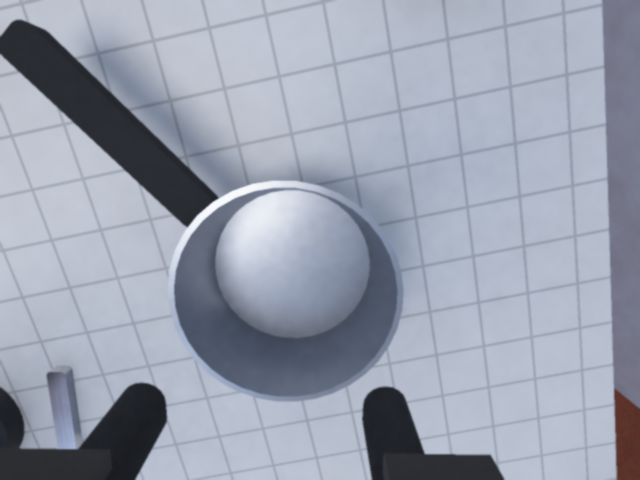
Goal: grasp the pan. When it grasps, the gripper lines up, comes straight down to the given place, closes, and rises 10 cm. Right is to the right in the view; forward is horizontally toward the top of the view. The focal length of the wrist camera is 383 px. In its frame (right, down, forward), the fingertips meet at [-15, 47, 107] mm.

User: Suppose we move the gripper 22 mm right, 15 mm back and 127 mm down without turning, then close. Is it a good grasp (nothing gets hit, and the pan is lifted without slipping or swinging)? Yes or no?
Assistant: No

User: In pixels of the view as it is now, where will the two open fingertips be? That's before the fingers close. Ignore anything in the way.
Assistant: [285, 290] and [373, 292]

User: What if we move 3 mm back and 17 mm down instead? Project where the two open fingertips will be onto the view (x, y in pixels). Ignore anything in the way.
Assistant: [189, 379] and [355, 381]

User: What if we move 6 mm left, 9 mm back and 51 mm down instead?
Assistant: [203, 344] and [333, 346]
